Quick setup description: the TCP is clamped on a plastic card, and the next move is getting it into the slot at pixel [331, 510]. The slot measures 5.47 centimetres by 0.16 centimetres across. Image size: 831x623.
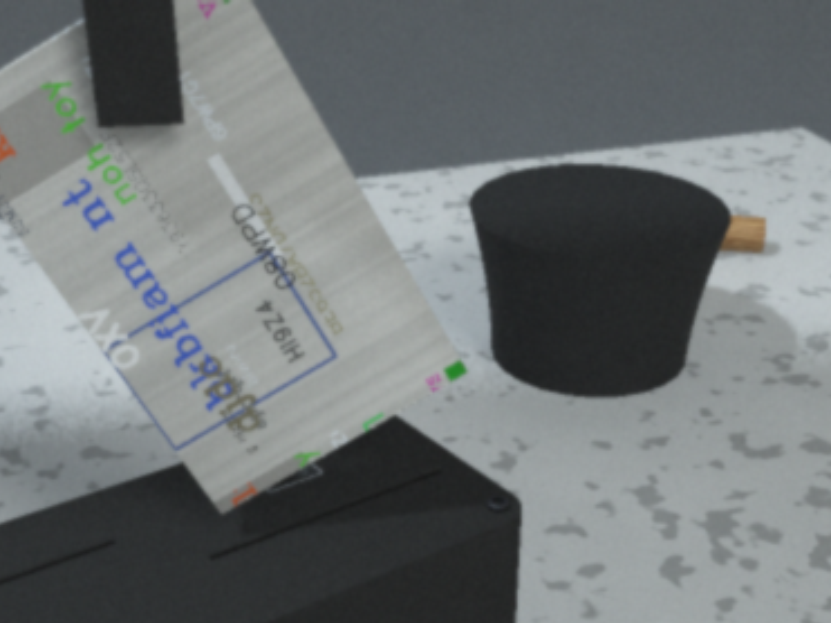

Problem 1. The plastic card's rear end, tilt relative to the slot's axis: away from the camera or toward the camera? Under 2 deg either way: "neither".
away
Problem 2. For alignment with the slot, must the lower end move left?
yes
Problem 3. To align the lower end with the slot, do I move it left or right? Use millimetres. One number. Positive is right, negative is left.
-2.8
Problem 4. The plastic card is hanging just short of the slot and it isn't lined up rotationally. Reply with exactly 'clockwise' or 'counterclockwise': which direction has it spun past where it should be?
clockwise
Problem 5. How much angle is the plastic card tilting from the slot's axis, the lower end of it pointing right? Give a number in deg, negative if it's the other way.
29
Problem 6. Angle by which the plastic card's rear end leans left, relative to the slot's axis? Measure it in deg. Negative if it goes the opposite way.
29
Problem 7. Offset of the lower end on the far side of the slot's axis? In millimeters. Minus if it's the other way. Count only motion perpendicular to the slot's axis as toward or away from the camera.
-5.3
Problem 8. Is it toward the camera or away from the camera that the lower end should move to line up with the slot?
away
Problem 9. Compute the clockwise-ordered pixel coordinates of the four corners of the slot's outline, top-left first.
(211,552), (436,468), (440,471), (216,556)
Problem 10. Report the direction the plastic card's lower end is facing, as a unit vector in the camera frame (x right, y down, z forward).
[0.47, 0.74, 0.48]
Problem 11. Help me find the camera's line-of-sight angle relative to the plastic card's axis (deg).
67
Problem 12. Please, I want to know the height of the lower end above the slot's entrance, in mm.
18.3
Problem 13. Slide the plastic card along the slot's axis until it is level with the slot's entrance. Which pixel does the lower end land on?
(346,524)
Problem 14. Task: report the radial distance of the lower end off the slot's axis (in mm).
6.0
